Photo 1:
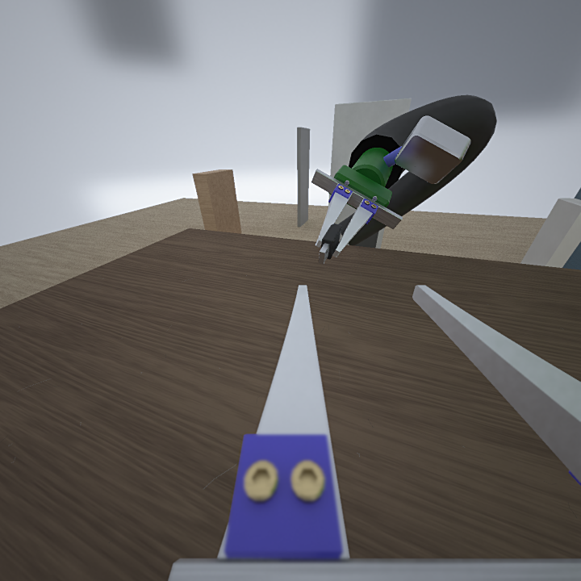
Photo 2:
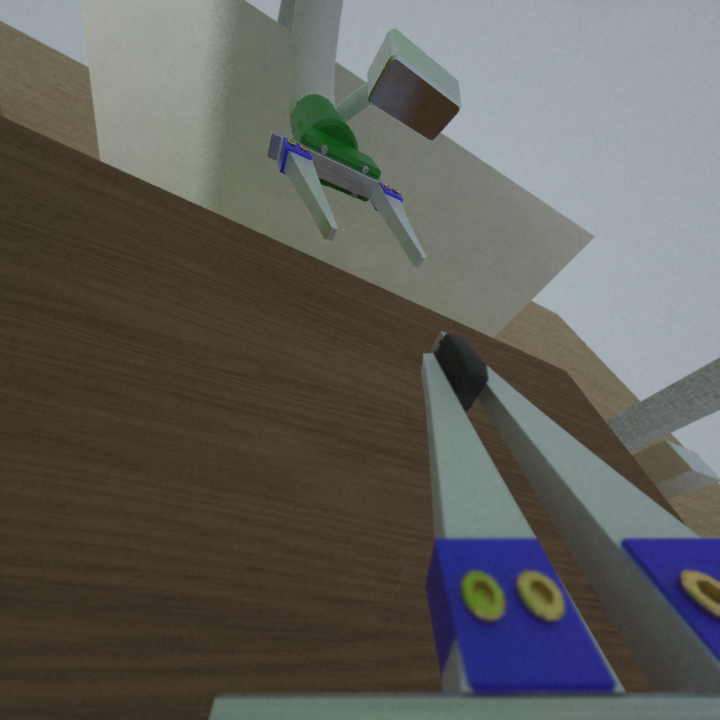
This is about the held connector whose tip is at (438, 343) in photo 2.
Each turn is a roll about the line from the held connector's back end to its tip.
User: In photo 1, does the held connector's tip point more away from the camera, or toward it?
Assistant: Toward

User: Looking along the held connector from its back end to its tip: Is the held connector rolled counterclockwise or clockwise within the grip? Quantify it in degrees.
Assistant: 19 degrees clockwise
